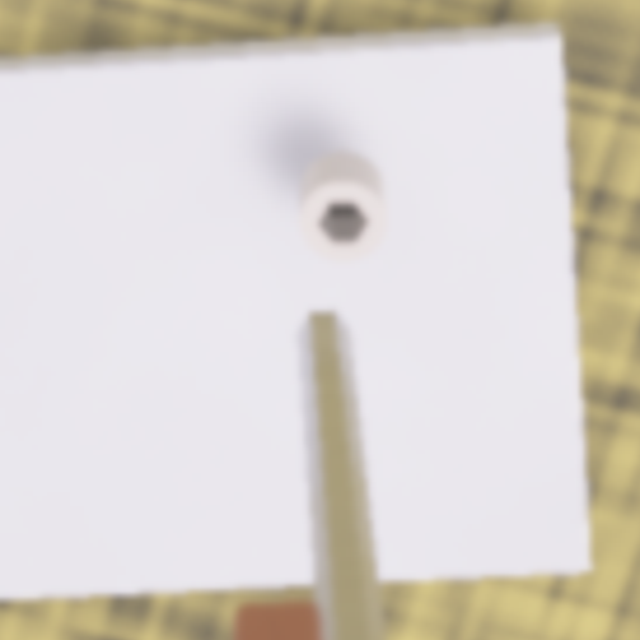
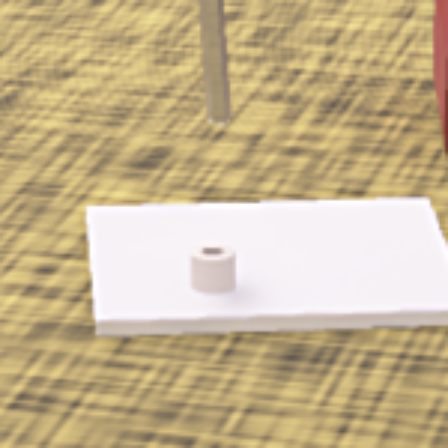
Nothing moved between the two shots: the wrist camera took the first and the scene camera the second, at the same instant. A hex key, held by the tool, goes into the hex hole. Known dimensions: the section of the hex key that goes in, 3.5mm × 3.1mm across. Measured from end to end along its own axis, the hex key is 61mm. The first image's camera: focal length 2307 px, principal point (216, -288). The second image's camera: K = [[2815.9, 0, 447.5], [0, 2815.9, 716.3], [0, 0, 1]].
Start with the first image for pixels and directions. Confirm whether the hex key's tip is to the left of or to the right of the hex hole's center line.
left

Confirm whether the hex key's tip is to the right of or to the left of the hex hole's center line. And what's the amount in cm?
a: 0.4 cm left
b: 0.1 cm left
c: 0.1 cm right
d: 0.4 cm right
b

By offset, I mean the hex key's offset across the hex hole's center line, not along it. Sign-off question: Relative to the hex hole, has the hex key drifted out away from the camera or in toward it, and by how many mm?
In toward the camera, 3 mm

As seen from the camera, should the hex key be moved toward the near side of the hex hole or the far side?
far

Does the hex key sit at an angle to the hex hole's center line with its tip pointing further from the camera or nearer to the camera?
further
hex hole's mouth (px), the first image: (343, 222)
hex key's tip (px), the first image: (323, 330)
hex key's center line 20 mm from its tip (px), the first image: (338, 496)
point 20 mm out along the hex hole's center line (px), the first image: (344, 364)
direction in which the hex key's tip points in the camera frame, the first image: [0.00, -0.22, 0.98]
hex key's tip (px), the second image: (219, 120)
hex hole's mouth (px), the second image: (212, 251)
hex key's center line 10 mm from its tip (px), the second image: (214, 50)
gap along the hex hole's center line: 2.0 cm
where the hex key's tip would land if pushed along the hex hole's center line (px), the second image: (221, 258)
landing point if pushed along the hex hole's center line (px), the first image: (324, 189)

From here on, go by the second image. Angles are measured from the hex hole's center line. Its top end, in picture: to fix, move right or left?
right

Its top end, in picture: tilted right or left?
left
